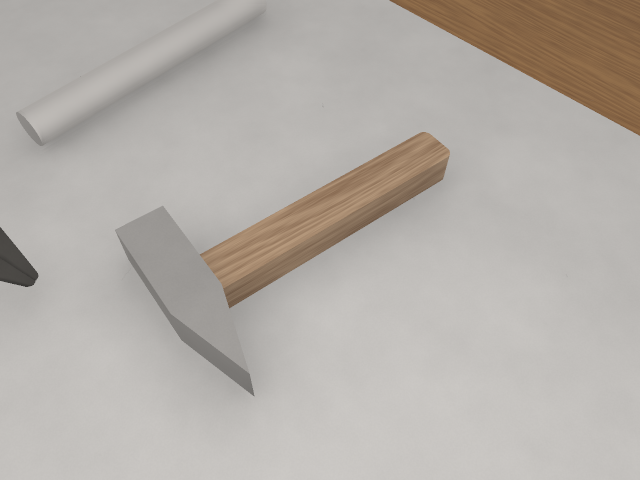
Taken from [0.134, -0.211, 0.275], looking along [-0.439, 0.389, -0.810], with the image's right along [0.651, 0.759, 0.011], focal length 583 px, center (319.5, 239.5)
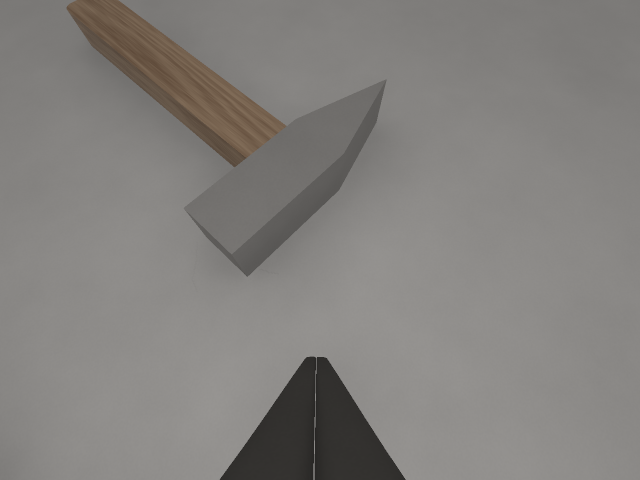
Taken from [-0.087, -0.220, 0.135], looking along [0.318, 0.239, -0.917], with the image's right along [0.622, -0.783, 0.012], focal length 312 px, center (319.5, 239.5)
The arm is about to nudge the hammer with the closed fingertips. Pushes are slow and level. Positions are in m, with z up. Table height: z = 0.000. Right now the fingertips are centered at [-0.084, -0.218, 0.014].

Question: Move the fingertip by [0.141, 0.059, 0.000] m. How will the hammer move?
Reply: It slides along with almost no turn.

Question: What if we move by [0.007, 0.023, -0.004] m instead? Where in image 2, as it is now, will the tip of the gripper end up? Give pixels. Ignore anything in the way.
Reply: [282, 308]
